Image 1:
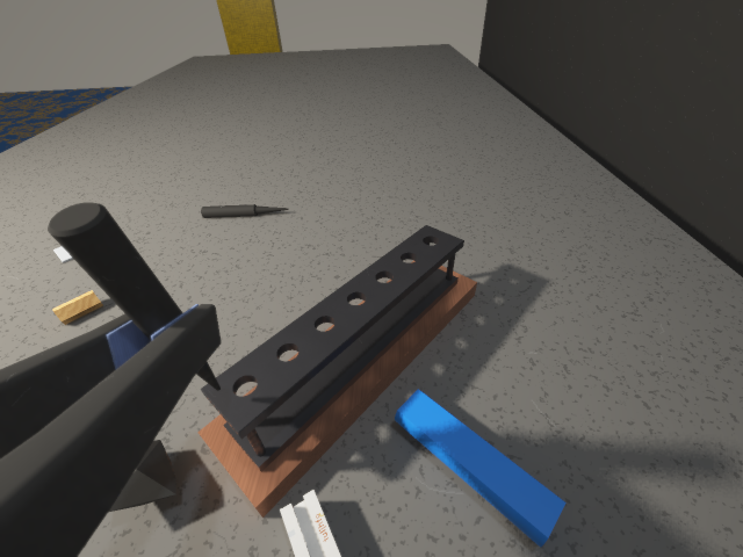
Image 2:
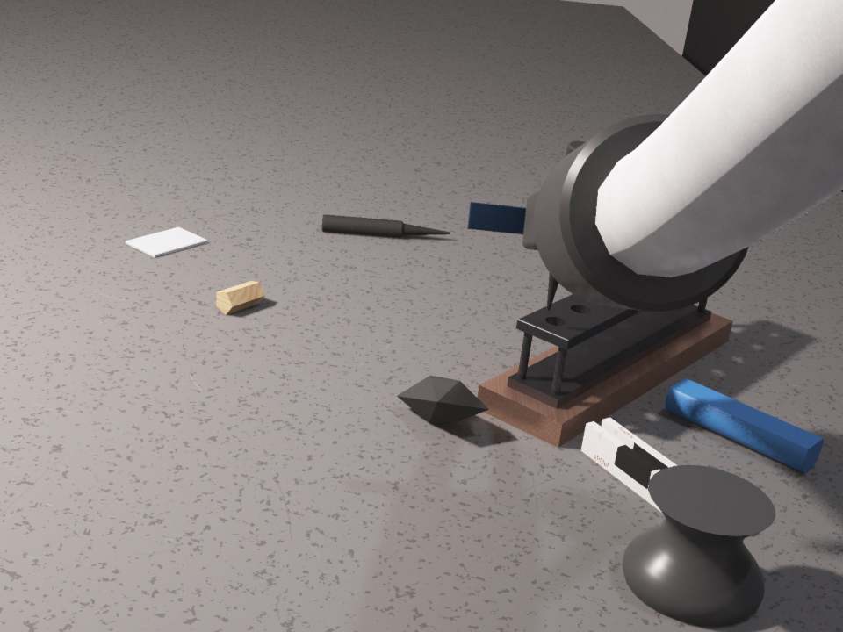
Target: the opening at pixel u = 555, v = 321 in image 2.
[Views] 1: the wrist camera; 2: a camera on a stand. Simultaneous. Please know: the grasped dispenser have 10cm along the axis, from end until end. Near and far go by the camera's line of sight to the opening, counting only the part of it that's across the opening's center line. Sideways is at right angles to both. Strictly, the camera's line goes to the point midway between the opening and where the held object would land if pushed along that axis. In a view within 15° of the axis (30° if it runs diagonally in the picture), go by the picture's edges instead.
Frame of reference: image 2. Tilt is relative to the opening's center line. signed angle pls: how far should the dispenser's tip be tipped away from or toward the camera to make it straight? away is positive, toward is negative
-7°
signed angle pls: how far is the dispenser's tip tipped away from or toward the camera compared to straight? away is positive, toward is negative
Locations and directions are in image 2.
+7°
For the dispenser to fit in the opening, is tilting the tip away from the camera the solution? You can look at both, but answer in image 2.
No
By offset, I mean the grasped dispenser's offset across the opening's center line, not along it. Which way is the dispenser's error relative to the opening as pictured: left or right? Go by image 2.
Left
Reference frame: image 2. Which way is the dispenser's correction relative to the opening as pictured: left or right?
Right
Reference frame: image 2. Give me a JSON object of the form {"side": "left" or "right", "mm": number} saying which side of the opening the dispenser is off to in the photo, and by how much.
{"side": "left", "mm": 5.2}
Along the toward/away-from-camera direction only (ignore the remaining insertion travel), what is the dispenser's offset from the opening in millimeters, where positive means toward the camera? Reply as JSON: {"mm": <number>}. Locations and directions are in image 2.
{"mm": 9.6}
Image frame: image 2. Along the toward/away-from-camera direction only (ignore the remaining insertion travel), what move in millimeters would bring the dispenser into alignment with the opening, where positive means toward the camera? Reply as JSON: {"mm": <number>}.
{"mm": -9.6}
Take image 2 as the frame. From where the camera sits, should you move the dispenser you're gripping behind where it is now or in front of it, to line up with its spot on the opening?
Behind
